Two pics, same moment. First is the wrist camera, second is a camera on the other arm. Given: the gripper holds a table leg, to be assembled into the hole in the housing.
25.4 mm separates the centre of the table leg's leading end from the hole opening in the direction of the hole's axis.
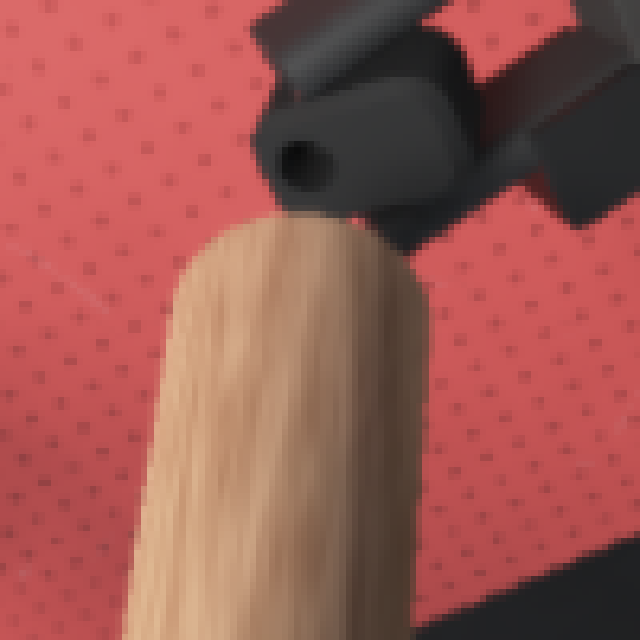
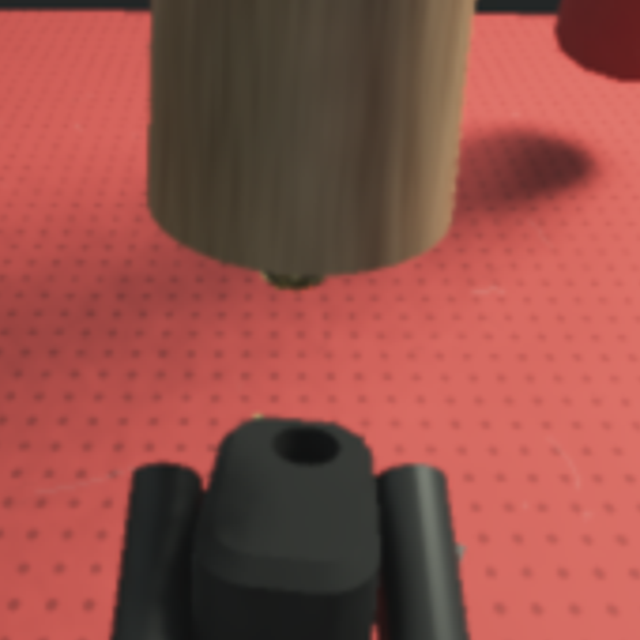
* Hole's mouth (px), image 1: (306, 166)
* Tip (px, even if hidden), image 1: (305, 282)
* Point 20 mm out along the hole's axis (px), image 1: (272, 250)
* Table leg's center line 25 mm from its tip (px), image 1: (292, 400)
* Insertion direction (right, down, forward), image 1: [0.29, -0.71, 0.65]
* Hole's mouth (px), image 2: (305, 445)
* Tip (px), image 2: (293, 273)
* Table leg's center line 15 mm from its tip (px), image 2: (300, 152)
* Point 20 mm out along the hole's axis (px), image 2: (313, 300)
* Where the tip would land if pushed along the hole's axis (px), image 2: (283, 468)
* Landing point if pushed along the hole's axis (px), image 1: (346, 172)
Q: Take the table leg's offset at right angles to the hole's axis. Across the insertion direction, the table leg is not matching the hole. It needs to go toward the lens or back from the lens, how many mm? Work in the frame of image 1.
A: Back from the lens, 2 mm.
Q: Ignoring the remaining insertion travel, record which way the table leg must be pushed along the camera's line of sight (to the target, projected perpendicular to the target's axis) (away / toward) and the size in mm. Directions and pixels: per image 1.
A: Away, 2 mm
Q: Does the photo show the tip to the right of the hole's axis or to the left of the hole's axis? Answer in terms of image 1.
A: Right
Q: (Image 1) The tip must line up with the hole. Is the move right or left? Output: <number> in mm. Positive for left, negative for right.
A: 6
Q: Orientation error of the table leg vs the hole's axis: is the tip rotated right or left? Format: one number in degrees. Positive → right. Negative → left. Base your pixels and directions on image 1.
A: -8
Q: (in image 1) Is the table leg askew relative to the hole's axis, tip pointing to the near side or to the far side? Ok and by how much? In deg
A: 8 degrees to the far side
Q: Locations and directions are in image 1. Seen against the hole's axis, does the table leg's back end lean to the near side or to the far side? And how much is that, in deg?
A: 8 degrees to the near side
